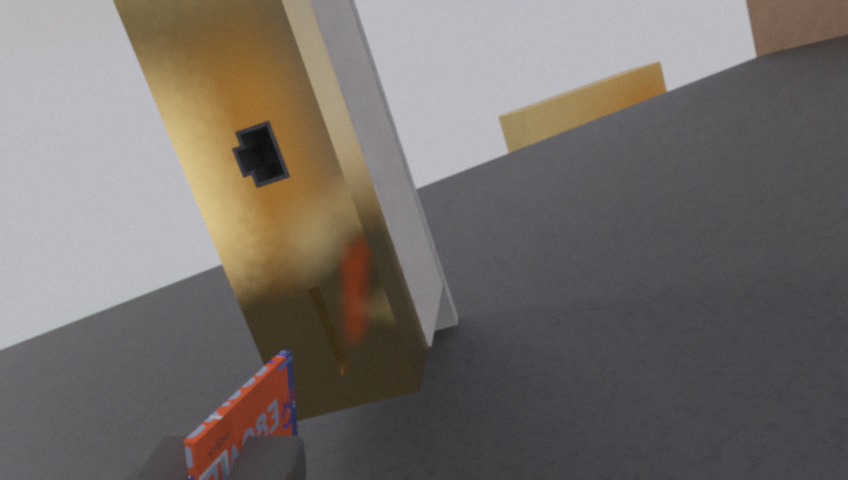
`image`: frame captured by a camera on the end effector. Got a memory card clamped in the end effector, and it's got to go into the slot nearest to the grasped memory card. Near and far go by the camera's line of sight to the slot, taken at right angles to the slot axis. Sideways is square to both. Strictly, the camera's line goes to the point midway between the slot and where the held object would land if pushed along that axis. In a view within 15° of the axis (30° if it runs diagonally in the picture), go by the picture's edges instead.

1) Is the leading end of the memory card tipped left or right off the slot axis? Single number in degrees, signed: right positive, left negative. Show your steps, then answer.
Leading end at x=291, y=403
20 mm back along its center line: x=239, y=462
If it were straight, that would be at x=255, y=462
The difference has a component of 13.8 px left
At about 5.75 px/mm, that's 13.8 / 5.75 = 2.4 mm
Its back end leans asin(2.4 / 20) = 7° that way, so its leading end points right
So: 7
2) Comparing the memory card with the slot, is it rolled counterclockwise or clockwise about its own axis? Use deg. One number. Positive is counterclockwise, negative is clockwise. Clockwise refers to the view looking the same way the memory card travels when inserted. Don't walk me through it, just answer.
-18
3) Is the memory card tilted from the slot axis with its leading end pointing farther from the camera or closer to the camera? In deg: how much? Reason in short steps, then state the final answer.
If it were straight, the memory card would be seen about 34° from end-on
It's seen about 40° from end-on
Its back end leans 40 - 34 = 6° farther from the camera, so its leading end points closer to the camera
So: closer, 6°
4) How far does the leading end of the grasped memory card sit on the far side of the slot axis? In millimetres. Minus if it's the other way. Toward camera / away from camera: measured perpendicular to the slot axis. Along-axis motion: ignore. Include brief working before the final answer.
Leading end at x=291, y=403, slot at x=330, y=331
Gap along the axis ≈ 30.2 mm
Pushed straight in, it lands at x=327, y=342
Its miss has a component of 11.0 px farther from the camera
Scale that way ≈ 3.55 px/mm
Offset = 11.0 / 3.55 = 3.1 mm
So: 3.1
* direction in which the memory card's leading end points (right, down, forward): [0.24, -0.27, 0.93]
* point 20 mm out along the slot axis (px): x=308, y=367
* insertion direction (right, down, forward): [0.09, -0.25, 0.96]
